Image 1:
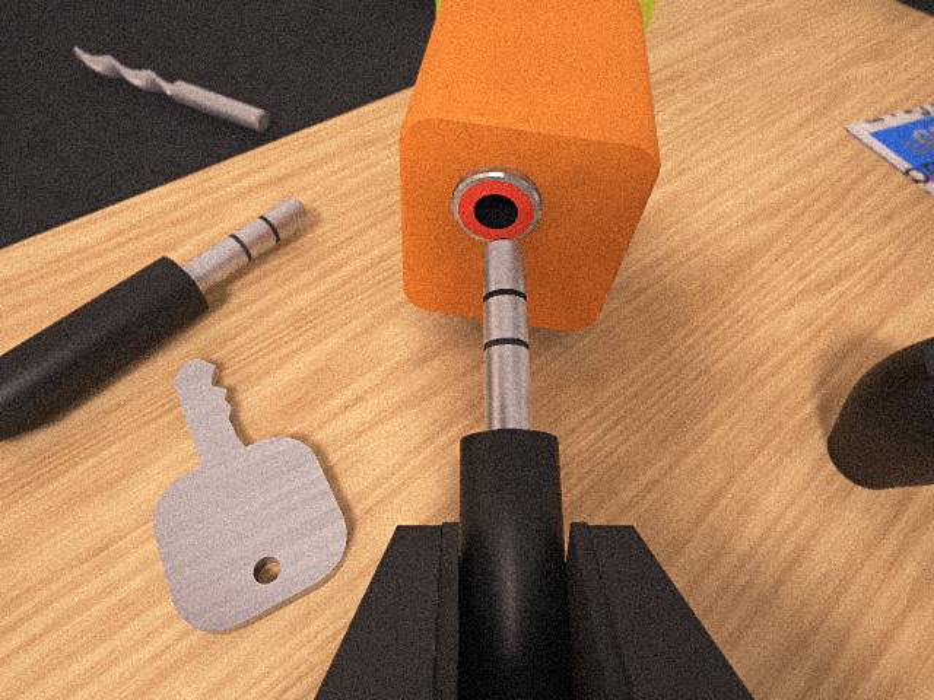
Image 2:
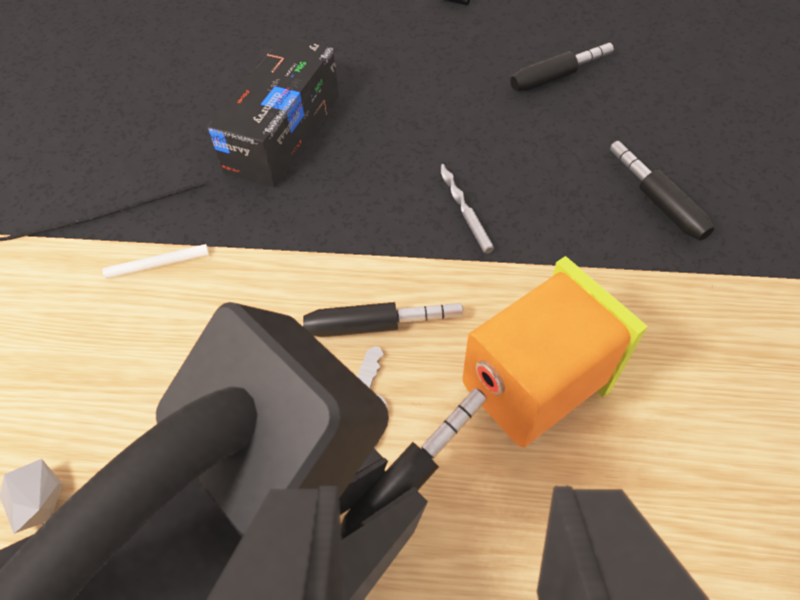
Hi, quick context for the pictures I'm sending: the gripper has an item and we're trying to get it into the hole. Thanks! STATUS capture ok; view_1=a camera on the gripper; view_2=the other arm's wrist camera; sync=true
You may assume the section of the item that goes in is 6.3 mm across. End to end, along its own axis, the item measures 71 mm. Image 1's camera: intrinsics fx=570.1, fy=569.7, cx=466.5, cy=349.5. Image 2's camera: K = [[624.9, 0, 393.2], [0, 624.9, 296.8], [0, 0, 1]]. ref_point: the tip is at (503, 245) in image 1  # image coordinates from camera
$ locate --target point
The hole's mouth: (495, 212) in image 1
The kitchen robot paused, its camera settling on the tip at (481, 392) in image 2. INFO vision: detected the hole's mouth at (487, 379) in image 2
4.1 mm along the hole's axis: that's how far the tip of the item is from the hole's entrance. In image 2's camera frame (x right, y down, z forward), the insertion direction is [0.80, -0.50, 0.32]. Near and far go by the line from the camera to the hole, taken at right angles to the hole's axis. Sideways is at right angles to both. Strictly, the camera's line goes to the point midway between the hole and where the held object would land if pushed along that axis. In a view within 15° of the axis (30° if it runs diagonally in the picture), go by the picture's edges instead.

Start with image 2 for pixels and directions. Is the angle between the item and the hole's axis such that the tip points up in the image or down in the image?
up
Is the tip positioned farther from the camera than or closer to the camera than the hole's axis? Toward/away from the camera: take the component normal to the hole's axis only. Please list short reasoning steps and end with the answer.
Image 2: tip at (481, 392), hole at (487, 379)
Image 1: tip at (503, 245), hole at (495, 212)
Let g be the gap along the axis, d the offset away from image 2's camera, and s the offset downward in image 2
s ≈ 2.6 mm
In image 2 it looks 4.6 mm out along the axis: 0.93 g + 0.37 d = 4.6
In image 1 it looks 4.8 mm out along the axis: 0.65 g + 0.72 d + 0.24 s = 4.8
Solving: g = 4.1 mm, d = 2.1 mm
Answer: farther
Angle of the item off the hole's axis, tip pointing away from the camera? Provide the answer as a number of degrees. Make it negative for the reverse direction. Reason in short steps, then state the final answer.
If it were straight, the item would be seen about 70° from end-on
It's seen about 80° from end-on
Its tail end leans 80 - 70 = 10° farther from the camera, so its tip points closer to the camera
Answer: -10
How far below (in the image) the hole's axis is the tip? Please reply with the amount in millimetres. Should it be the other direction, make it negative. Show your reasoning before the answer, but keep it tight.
Tip at (481, 392), hole at (487, 379)
Gap along the axis ≈ 4.1 mm
Pushed straight in, it lands at (490, 386)
Its miss has a component of 7.3 px down in the image
Scale that way ≈ 2.8 px/mm
Offset = 7.3 / 2.8 = 2.6 mm
Answer: 2.6
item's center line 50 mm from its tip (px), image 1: (513, 607)
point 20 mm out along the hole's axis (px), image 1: (481, 313)
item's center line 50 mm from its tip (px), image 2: (386, 496)
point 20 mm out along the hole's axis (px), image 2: (445, 410)
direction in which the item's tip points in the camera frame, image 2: [0.69, -0.70, 0.19]
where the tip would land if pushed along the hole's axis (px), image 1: (505, 227)
